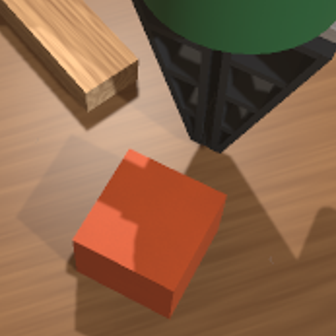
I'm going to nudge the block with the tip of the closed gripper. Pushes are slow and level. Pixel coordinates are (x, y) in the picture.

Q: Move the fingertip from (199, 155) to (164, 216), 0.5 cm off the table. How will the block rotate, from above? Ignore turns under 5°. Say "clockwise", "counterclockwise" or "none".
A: none
